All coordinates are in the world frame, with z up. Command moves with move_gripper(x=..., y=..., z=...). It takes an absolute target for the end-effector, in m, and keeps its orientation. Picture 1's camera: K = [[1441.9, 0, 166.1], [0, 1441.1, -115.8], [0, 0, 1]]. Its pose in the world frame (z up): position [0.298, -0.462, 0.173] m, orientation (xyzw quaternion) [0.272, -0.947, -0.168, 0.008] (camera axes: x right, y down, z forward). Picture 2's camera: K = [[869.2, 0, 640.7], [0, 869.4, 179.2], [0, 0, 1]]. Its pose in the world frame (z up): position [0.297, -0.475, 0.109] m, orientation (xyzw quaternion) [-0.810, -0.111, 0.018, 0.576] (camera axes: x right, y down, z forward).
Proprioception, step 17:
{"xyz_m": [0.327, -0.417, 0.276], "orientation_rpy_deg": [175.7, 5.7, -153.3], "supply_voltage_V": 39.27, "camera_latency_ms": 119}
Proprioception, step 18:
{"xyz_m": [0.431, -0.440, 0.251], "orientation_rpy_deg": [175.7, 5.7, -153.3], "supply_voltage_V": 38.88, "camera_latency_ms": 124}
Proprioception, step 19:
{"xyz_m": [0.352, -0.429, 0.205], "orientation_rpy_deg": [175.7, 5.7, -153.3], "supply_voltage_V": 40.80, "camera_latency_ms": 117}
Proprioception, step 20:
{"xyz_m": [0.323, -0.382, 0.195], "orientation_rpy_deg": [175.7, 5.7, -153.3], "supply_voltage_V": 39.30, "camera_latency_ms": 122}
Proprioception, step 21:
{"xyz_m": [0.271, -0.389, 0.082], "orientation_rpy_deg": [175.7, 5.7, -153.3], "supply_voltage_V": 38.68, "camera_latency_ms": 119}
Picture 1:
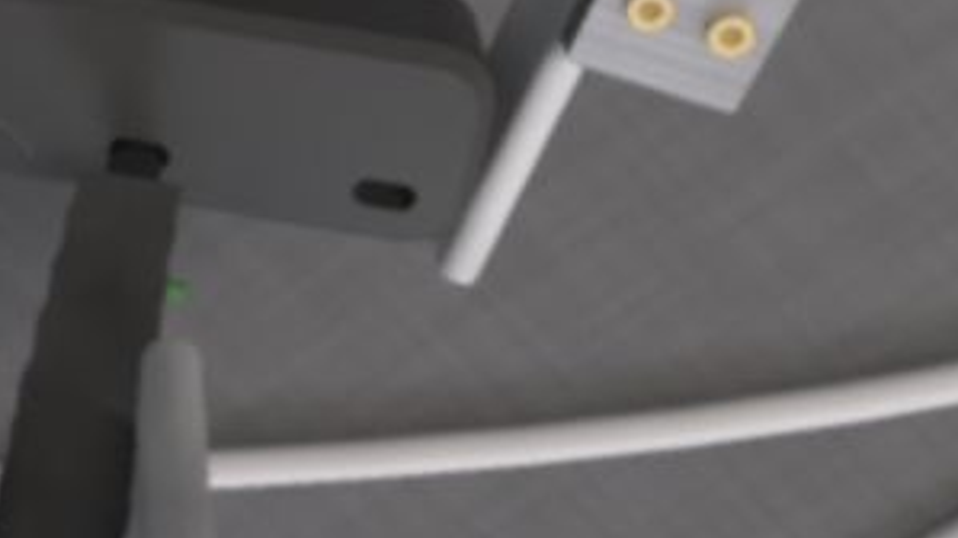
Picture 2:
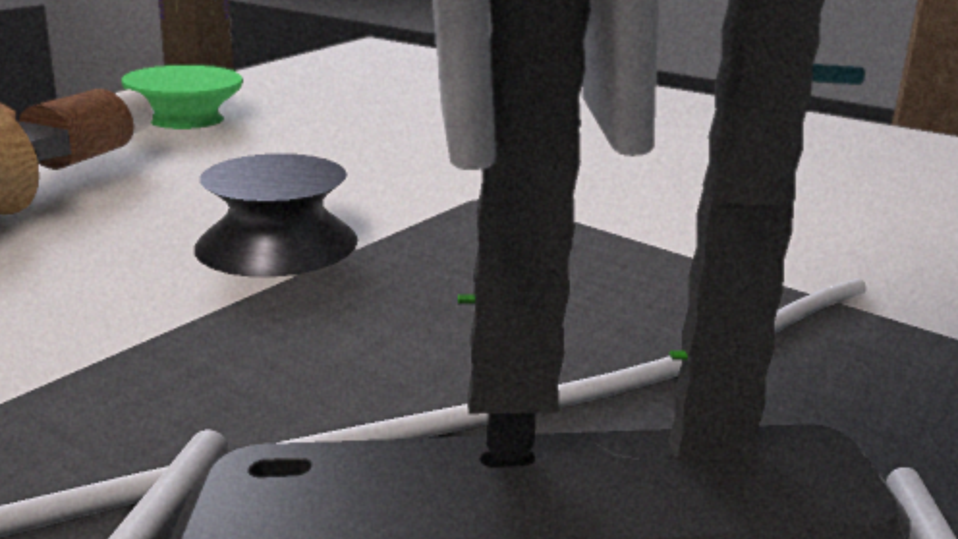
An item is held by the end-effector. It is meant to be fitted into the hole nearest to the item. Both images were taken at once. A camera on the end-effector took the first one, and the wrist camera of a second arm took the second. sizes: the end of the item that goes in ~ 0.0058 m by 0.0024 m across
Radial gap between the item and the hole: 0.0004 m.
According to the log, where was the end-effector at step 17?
[0.327, -0.417, 0.276]
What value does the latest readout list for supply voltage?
38.68 V
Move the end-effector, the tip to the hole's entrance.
move_gripper(x=0.271, y=-0.389, z=0.082)
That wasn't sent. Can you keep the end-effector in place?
move_gripper(x=0.271, y=-0.389, z=0.082)
